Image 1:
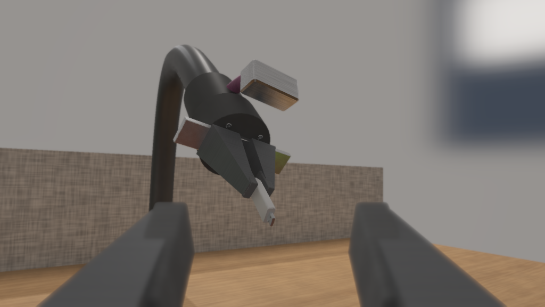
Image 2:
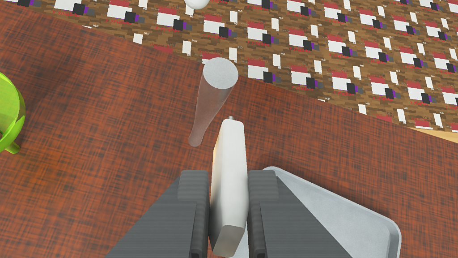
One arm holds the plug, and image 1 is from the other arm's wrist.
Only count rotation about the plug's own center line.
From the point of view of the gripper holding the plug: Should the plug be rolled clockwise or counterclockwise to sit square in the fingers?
counterclockwise
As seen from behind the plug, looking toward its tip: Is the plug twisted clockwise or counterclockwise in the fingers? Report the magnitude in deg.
15.5° clockwise
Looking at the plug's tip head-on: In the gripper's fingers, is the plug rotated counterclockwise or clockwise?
counterclockwise
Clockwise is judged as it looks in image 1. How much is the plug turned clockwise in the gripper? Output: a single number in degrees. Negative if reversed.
-15.5
